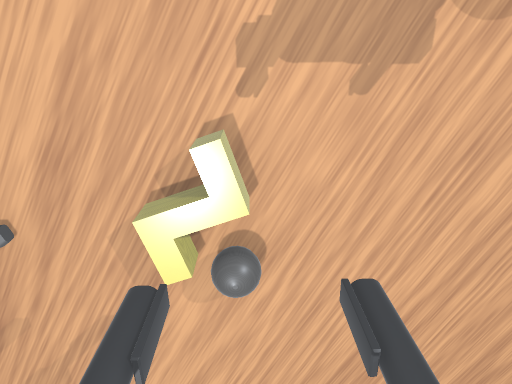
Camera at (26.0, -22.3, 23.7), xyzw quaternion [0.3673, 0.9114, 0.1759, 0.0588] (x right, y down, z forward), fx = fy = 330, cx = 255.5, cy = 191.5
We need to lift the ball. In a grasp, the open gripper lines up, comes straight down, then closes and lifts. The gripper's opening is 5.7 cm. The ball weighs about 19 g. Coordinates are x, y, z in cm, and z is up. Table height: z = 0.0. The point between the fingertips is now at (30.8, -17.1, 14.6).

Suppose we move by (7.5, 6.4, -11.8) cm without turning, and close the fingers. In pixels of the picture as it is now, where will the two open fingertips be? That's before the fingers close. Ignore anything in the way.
(202, 298) and (275, 295)

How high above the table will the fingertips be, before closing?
2.8 cm

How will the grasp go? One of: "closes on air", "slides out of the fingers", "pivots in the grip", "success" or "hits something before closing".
slides out of the fingers

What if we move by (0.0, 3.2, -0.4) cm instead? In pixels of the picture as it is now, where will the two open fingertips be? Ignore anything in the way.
(237, 339) and (391, 333)

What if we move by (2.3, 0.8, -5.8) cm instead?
(176, 256) and (286, 252)

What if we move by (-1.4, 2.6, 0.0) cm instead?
(255, 315) and (419, 310)

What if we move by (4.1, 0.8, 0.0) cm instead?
(111, 371) and (266, 366)
